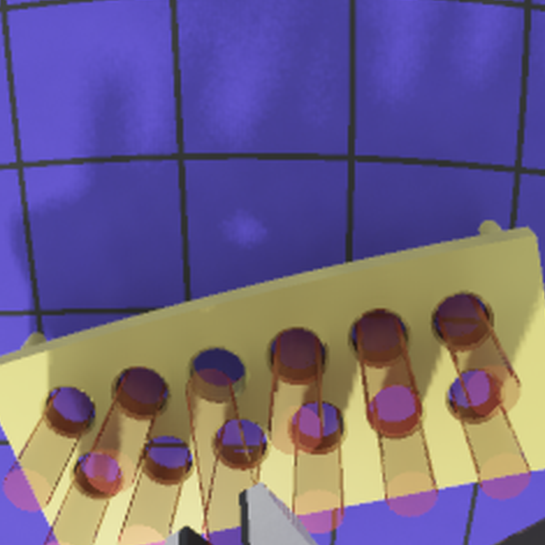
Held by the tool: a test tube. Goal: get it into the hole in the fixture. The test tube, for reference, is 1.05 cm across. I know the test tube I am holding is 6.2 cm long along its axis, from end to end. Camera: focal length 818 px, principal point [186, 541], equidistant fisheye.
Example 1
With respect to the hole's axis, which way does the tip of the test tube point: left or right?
left
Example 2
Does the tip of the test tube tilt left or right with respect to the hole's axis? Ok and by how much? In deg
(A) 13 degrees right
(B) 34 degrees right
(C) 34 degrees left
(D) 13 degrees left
D
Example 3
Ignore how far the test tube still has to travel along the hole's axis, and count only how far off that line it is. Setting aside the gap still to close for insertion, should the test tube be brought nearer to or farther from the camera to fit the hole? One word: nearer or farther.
nearer
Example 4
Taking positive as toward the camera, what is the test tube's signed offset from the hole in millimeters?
-2 mm
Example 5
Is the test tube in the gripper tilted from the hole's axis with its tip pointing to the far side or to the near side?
near side
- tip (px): [208, 386]
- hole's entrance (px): [217, 375]
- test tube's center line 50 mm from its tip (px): [236, 536]
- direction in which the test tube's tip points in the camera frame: [-0.08, -0.67, 0.74]
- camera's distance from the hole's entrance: 18.6 cm
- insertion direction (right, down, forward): [0.13, -0.60, 0.79]
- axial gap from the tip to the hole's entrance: 3 mm
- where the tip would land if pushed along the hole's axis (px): [210, 380]
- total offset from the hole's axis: 2 mm
